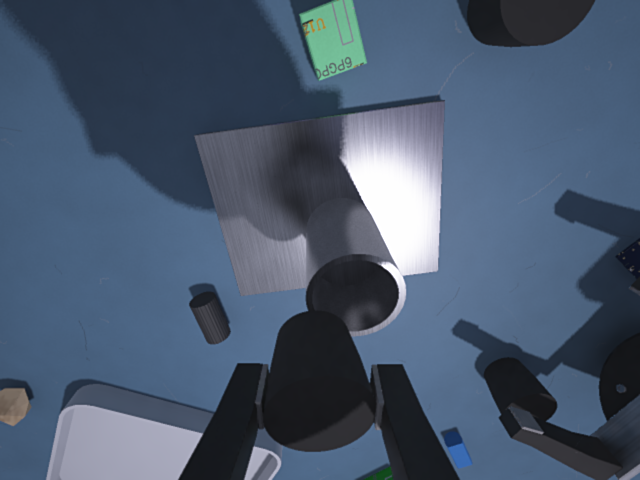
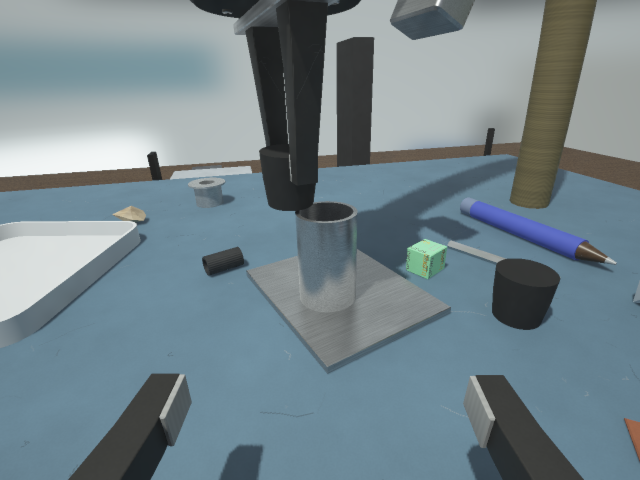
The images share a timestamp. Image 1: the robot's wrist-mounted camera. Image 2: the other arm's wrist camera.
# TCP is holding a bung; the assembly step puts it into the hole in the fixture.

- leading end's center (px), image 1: (313, 339)
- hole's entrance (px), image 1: (355, 297)
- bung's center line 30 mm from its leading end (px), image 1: (320, 413)
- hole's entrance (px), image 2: (326, 211)
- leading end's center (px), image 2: (290, 202)
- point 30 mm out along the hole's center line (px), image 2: (325, 159)
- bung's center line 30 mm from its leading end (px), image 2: (288, 152)
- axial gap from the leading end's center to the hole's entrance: 3.3 mm
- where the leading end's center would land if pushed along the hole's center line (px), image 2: (291, 207)
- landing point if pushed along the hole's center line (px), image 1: (313, 333)

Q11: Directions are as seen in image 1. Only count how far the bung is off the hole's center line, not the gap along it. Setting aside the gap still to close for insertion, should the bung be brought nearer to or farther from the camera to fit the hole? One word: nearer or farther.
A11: nearer

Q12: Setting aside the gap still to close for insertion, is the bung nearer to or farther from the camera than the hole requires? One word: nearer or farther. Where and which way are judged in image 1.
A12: farther

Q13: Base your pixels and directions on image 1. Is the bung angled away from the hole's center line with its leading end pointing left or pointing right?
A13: left

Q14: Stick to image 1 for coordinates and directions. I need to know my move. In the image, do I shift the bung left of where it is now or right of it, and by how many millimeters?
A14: Right of it, 17.2 mm

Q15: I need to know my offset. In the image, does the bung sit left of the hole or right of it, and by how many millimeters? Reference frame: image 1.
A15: Left of it, 17.2 mm
